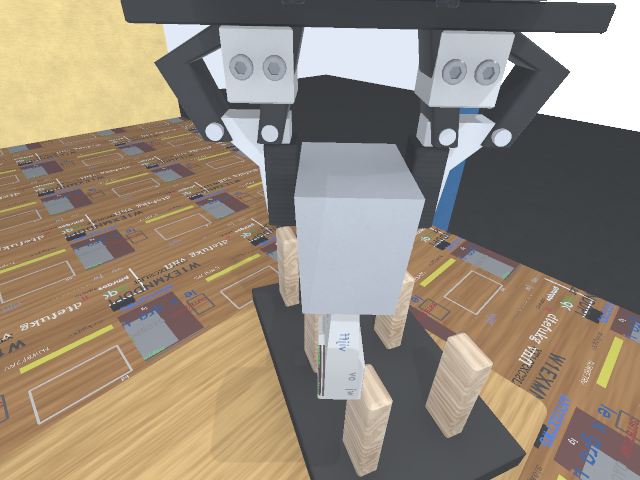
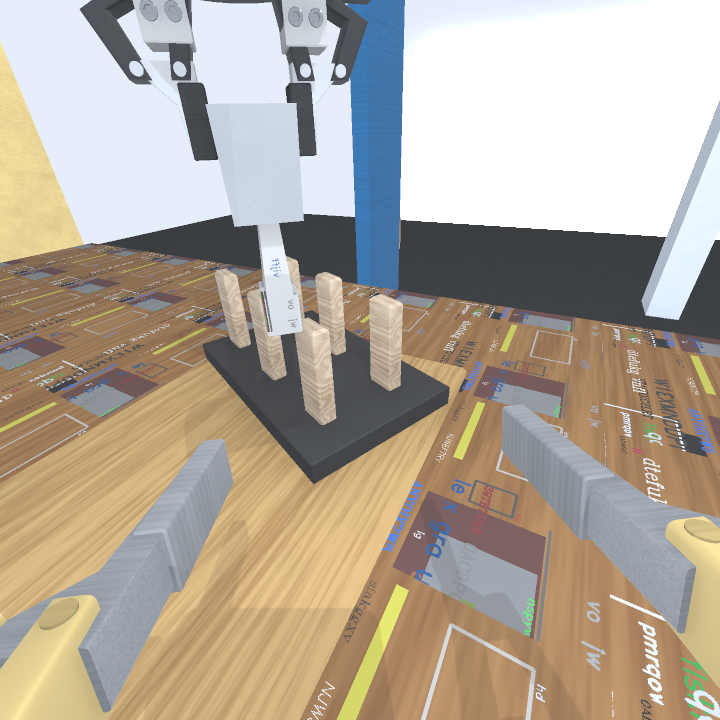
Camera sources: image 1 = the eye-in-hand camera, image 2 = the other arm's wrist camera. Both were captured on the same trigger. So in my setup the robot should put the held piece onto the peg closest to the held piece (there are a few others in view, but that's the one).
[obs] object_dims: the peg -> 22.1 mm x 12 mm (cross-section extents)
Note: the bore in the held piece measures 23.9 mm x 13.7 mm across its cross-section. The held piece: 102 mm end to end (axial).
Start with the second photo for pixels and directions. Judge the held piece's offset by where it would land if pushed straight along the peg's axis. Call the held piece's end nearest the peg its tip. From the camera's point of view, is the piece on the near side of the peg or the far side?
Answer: The far side.
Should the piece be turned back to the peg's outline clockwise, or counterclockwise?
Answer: counterclockwise
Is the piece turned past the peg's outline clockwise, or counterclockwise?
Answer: clockwise
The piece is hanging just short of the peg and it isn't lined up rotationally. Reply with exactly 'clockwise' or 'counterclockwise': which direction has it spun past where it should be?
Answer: clockwise
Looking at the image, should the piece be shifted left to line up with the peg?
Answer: No
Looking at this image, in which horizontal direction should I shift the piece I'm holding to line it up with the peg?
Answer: To the right.
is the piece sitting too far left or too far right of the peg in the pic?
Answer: too far left
